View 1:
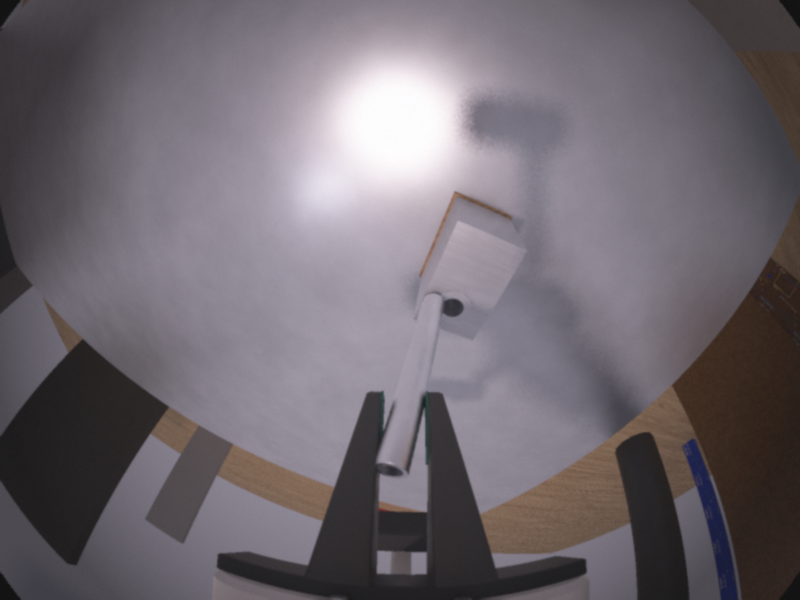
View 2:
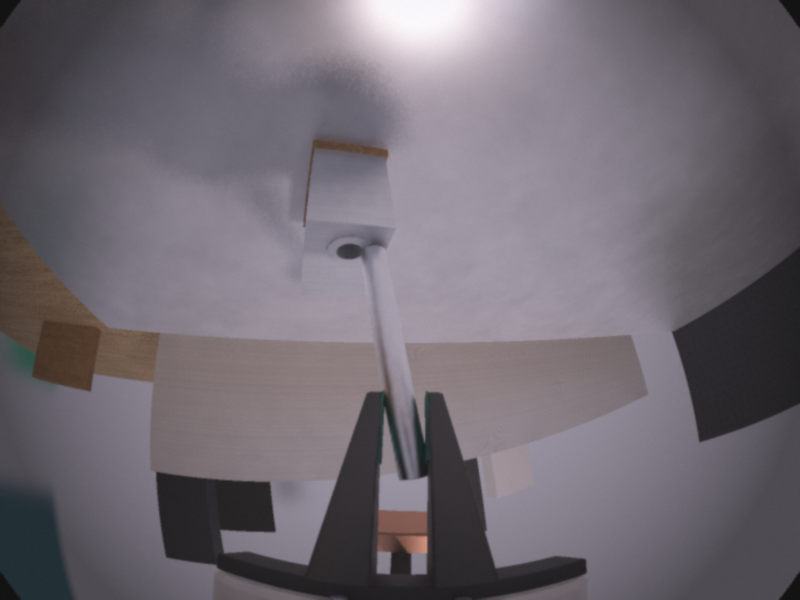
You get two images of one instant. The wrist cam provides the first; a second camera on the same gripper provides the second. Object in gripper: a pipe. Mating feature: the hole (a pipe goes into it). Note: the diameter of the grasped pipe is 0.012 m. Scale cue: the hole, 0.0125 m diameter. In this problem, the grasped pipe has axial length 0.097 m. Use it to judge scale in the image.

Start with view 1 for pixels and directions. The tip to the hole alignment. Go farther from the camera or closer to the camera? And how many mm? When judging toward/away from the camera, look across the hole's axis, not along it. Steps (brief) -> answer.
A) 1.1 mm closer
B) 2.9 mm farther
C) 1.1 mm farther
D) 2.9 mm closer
View 1: tip at (433, 302), hole at (452, 307)
View 2: tip at (373, 253), hole at (349, 251)
Let g be the gap along the axis, d the offset away from view 1's camera, and s the offset to the right in view 1
s ≈ -10.6 mm
In view 1 it looks -2.6 mm out along the axis: 0.56 g + 0.82 d + 0.05 s = -2.6
In view 2 it looks 1.2 mm out along the axis: 0.8 g - 0.59 d + 0.09 s = 1.2
Solving: g = 0.6 mm, d = -2.9 mm
Answer: B
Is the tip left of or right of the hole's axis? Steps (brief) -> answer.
Tip at (433, 302), hole at (452, 307)
Gap along the axis ≈ 0.5 mm
Pushed straight in, it lands at (433, 302)
Its miss has a component of 19.2 px left
Scale that way ≈ 1.81 px/mm
Offset = 19.2 / 1.81 = 10.6 mm
Answer: left
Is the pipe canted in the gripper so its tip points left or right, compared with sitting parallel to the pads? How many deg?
12° right
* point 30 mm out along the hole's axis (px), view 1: (451, 343)
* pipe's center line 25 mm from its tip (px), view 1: (426, 331)
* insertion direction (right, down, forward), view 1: [0.15, -0.54, 0.83]
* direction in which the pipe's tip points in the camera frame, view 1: [0.22, -0.54, 0.81]
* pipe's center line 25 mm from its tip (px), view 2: (381, 300)
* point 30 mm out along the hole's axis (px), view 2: (352, 310)
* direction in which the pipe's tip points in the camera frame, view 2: [-0.18, -0.88, 0.45]
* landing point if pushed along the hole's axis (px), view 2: (373, 252)
